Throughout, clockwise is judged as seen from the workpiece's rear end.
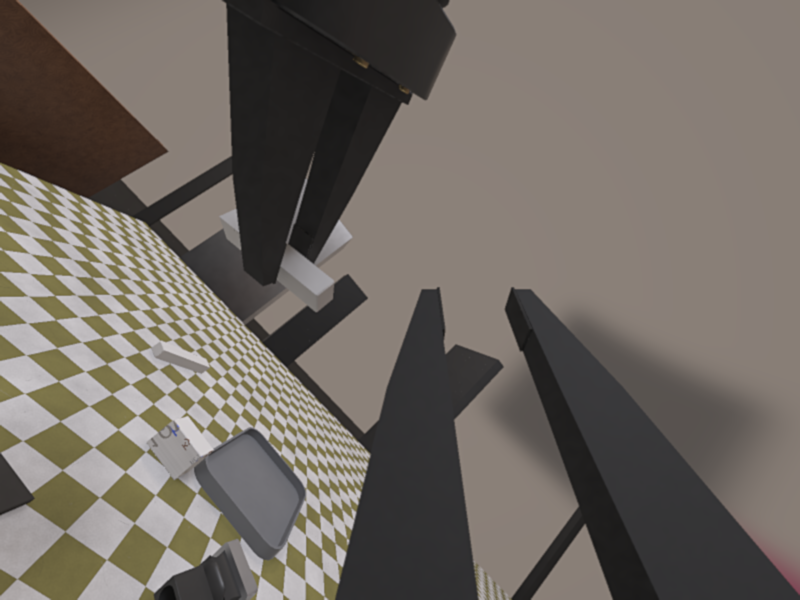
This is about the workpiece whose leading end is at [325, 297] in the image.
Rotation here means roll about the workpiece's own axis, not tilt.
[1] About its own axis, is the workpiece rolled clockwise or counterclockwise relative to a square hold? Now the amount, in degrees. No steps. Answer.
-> Clockwise, 23°
